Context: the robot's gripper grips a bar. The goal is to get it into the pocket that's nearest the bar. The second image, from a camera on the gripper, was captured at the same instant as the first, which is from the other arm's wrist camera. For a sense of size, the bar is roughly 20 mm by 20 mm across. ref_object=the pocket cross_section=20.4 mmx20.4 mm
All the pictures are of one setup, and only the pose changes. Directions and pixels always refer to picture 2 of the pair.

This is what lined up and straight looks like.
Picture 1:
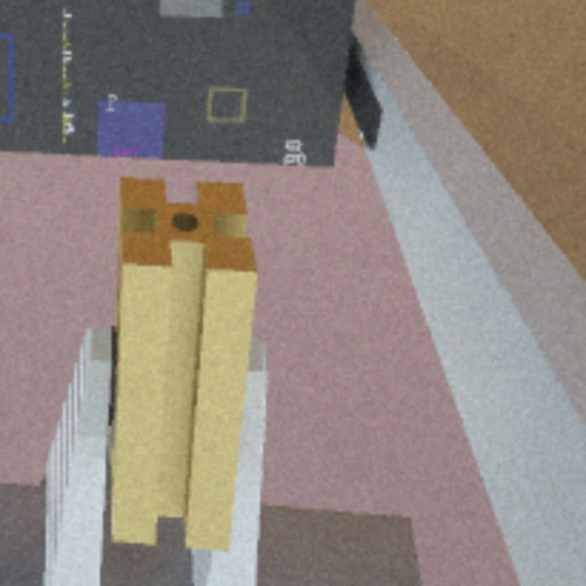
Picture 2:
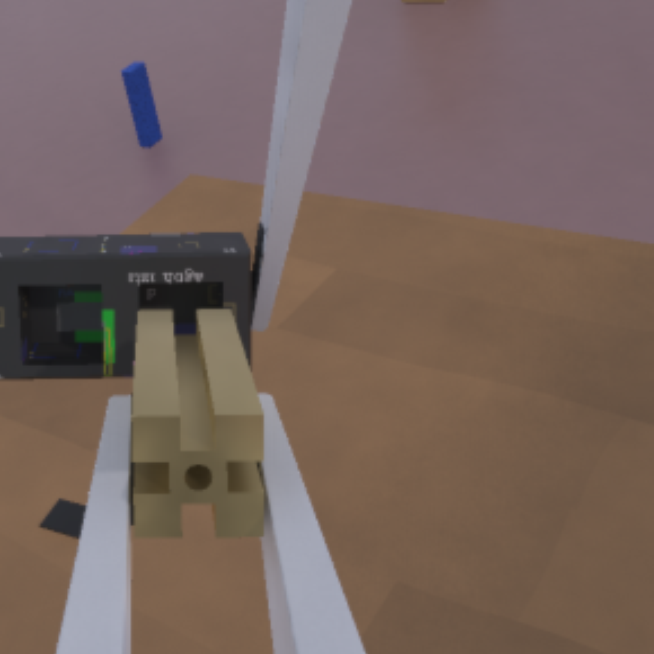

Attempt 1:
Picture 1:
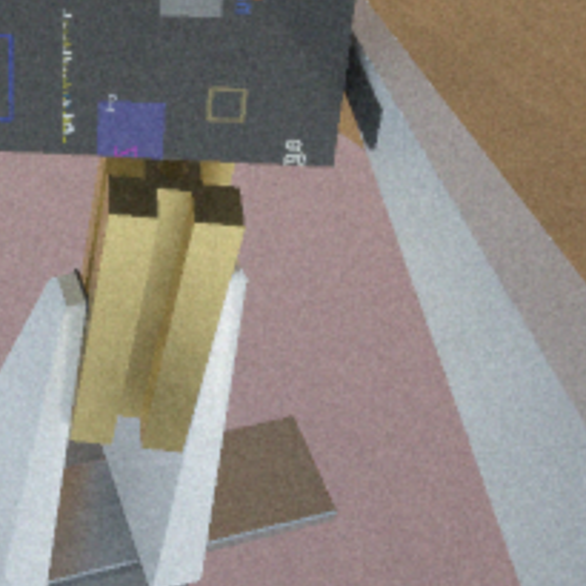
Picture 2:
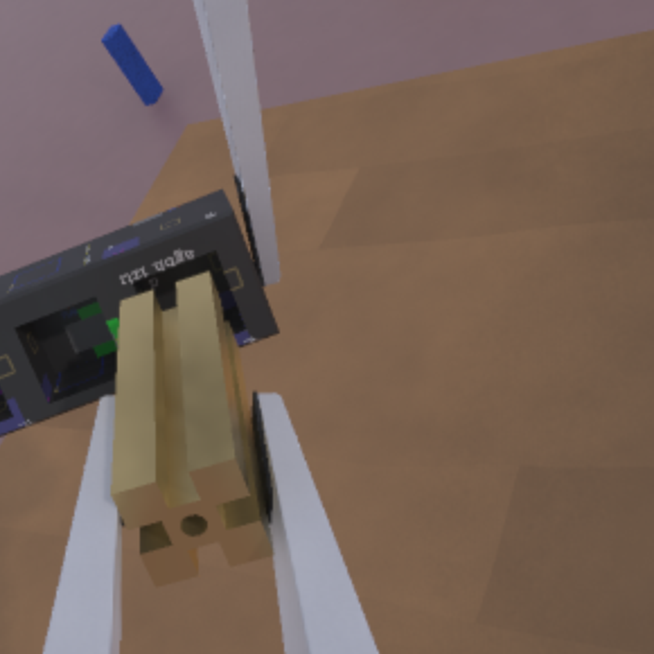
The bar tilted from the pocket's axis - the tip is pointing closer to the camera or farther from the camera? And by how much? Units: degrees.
Closer, 11°
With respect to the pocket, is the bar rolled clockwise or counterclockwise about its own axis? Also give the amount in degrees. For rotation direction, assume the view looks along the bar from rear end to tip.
Clockwise, 1°
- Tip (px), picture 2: (180, 325)
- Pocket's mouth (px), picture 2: (189, 306)
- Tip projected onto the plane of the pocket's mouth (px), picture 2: (177, 306)
